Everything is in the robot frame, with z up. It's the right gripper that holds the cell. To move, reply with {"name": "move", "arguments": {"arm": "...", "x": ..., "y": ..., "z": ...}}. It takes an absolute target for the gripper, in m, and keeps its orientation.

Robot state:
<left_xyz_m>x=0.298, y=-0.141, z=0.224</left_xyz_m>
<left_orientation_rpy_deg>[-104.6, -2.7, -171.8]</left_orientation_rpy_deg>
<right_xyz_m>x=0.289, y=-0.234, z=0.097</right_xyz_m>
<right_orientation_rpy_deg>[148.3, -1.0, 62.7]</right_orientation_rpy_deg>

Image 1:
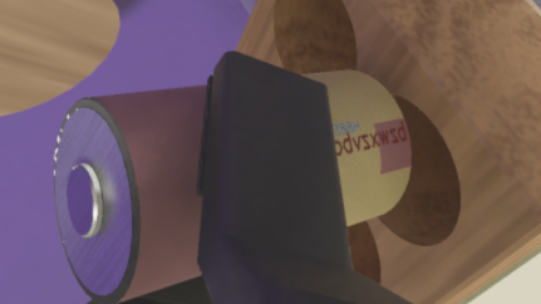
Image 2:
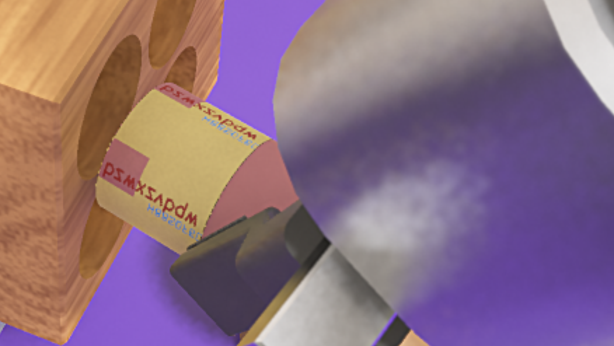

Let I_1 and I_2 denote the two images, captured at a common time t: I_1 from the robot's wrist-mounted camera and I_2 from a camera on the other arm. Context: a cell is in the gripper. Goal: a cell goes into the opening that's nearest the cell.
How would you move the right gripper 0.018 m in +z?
{"name": "move", "arguments": {"arm": "right", "x": 0.289, "y": -0.234, "z": 0.115}}

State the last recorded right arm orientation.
[148.3, -1.0, 62.7]
